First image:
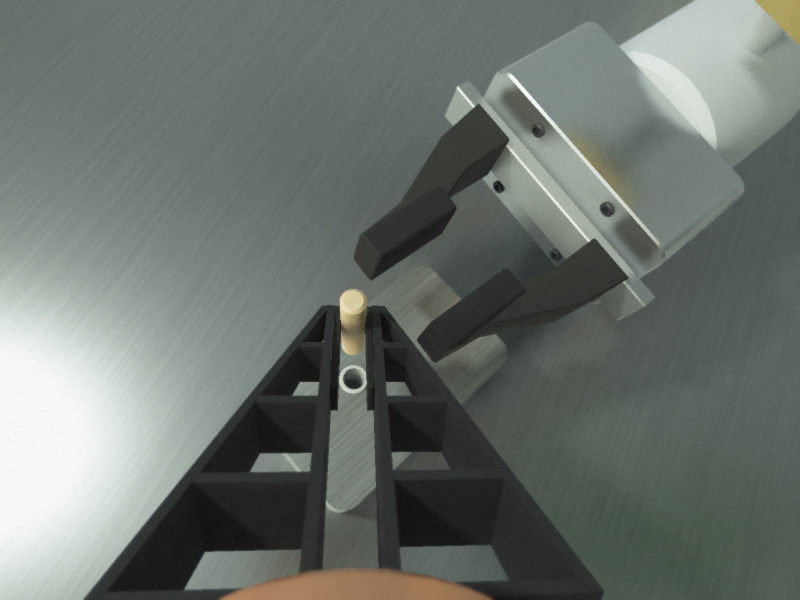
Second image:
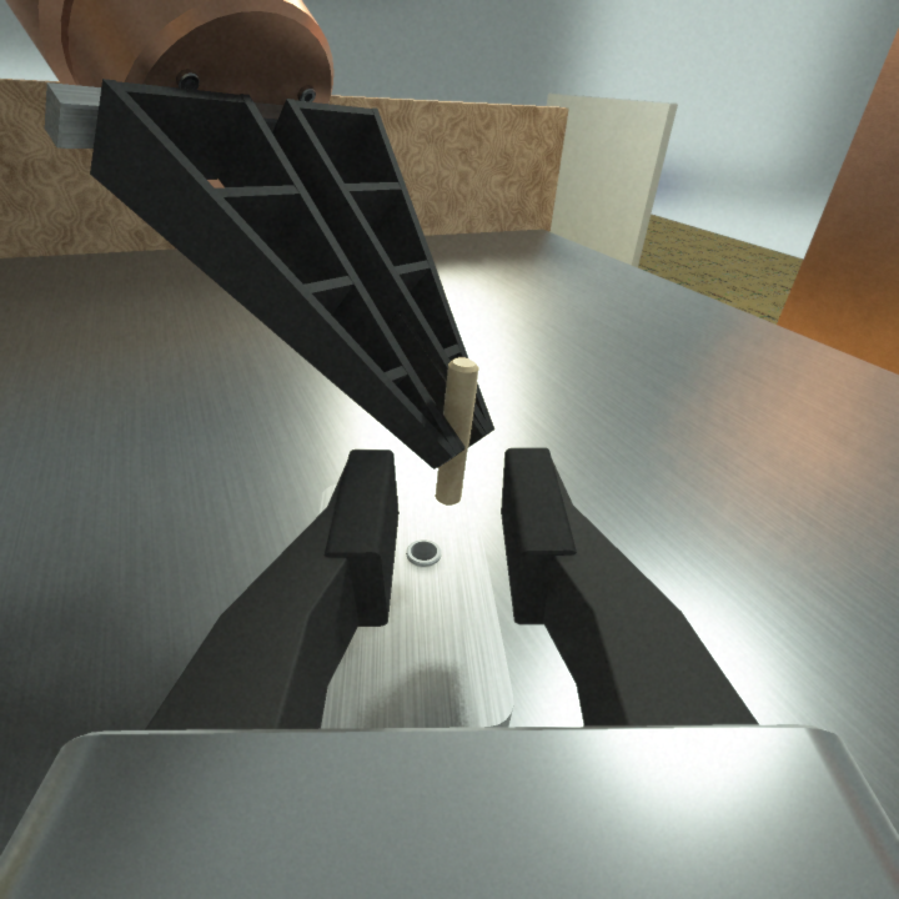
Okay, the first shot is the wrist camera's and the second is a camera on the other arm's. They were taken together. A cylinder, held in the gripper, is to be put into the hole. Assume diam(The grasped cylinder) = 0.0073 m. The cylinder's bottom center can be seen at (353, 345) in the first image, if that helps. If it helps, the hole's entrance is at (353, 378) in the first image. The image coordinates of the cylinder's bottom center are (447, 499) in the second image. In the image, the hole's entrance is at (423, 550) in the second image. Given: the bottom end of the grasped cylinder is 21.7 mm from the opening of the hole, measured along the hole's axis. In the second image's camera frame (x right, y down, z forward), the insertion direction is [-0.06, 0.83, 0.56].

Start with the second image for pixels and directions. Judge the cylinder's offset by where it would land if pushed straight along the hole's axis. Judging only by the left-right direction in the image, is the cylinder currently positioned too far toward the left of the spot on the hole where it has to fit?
No
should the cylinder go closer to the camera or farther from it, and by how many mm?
farther from the camera, 2.2 mm
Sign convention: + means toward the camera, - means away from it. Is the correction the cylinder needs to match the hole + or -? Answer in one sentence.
The correction is -.
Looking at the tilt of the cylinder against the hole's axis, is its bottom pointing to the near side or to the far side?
near side
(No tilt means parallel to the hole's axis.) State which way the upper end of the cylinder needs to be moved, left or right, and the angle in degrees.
Left, 2 degrees
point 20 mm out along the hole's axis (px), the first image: (357, 364)
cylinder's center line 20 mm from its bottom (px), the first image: (353, 325)
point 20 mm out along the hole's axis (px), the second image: (426, 498)
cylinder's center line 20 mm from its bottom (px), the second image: (455, 436)
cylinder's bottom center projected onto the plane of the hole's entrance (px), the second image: (443, 557)
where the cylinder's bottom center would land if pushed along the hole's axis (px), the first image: (349, 362)
